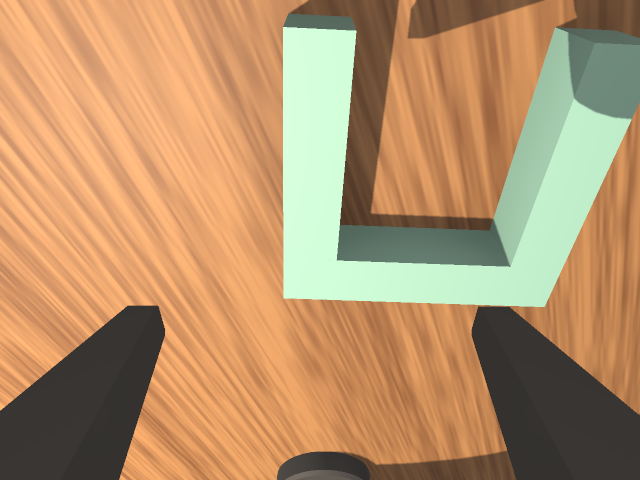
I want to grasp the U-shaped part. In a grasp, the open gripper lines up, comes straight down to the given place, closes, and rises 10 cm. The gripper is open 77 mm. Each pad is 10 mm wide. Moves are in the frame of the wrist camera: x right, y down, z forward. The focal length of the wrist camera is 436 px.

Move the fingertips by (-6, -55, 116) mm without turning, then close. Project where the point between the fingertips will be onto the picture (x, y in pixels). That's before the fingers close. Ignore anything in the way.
(306, 169)

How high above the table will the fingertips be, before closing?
13 mm

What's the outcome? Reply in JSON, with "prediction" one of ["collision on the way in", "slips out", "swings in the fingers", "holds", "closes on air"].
{"prediction": "holds"}

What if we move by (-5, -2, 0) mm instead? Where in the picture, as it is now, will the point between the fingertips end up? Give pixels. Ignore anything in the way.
(296, 308)

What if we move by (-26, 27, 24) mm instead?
(233, 391)

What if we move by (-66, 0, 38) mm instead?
(121, 297)

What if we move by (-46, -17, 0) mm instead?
(131, 248)

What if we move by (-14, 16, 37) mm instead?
(275, 346)

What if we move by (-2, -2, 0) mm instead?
(308, 309)
